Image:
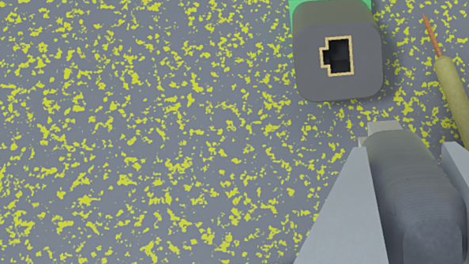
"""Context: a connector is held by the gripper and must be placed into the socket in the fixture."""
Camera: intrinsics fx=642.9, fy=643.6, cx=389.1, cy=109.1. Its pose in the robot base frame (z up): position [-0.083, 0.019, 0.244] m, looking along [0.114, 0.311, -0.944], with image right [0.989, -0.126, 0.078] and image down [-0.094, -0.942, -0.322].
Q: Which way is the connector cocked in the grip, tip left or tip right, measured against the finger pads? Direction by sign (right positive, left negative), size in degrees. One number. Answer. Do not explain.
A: -2
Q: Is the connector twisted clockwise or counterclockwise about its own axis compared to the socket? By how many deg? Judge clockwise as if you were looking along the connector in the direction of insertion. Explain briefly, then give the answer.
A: Across its tip, its midline runs from (363, 147) to (402, 144)
Matched to the socket, that would run from (363, 148) to (402, 144)
So it's rolled about 2° clockwise
=> Clockwise, 2 degrees
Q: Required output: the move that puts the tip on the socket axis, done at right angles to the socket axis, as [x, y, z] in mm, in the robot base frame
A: [-4.3, -2.9, -2.5]
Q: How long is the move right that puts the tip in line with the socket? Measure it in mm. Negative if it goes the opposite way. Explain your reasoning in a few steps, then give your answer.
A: Tip at (383, 146), socket at (339, 56)
Gap along the axis ≈ 82.5 mm
Pushed straight in, it lands at (351, 44)
Its miss has a component of 14.4 px right
Scale that way ≈ 2.94 px/mm
Offset = 14.4 / 2.94 = 4.9 mm
=> -4.9
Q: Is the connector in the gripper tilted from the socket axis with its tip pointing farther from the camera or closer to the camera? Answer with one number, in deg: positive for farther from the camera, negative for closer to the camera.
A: 9
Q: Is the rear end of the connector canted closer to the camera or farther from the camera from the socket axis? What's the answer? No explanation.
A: Closer
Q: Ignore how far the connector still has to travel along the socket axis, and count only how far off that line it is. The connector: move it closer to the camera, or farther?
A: Farther
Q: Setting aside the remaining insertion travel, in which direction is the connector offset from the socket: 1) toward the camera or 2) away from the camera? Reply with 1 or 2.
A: 1
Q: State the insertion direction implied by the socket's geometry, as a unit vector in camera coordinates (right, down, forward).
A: [-0.14, -0.37, 0.92]
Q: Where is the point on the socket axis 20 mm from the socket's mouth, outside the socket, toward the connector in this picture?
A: (344, 74)
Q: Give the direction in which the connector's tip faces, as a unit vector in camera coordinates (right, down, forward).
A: [-0.14, -0.21, 0.97]
